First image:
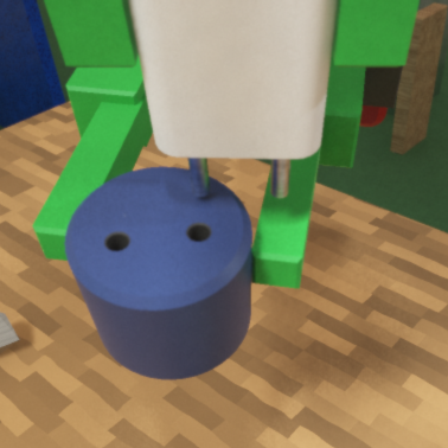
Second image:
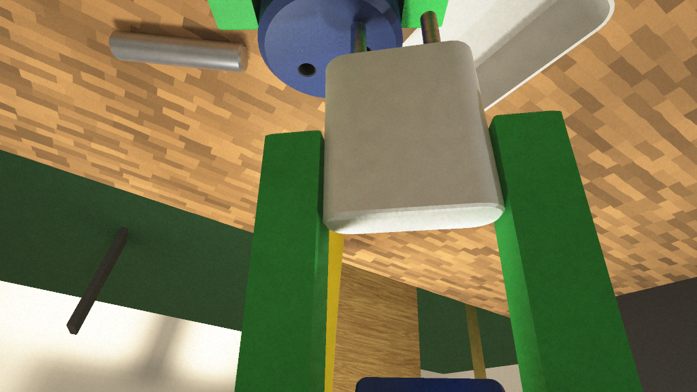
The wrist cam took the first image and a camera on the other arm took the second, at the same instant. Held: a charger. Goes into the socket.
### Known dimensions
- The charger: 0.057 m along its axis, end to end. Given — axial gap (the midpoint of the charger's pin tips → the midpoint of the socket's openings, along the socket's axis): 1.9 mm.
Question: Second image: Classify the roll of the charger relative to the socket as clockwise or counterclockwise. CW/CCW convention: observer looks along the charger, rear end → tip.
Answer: Clockwise

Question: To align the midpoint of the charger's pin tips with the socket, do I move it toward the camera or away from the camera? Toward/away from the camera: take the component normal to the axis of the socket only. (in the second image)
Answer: Away

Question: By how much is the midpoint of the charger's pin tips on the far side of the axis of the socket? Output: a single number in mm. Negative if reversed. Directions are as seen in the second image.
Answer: -14

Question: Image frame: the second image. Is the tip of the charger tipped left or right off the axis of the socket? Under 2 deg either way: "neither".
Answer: neither

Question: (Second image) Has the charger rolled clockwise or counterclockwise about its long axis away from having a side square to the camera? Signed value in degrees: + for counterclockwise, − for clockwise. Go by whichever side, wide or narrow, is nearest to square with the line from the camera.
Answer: -3

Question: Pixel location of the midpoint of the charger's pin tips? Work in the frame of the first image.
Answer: [240, 192]

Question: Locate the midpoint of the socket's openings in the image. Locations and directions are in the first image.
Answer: [158, 236]

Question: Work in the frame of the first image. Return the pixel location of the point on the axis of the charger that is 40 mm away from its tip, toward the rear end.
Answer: [234, 32]

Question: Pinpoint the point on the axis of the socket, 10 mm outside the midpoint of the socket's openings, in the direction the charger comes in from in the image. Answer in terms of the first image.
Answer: [152, 206]

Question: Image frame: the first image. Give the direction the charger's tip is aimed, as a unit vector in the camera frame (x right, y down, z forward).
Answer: [-0.01, 0.51, 0.86]

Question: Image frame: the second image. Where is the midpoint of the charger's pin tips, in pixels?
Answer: [392, 21]

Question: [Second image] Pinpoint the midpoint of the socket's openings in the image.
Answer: [334, 62]

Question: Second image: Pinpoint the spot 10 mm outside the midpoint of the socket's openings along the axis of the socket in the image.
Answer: [334, 86]

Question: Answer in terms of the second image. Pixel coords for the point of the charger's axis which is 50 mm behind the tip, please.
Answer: [407, 188]

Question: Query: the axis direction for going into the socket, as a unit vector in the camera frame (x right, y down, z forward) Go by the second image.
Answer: [-0.03, -0.92, 0.40]

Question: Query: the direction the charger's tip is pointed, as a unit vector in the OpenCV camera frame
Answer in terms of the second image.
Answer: [-0.01, -0.92, 0.39]

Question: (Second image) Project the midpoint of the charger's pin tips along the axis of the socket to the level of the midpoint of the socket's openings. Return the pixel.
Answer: [392, 17]

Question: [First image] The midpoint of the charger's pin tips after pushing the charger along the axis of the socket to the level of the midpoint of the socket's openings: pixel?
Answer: [240, 198]
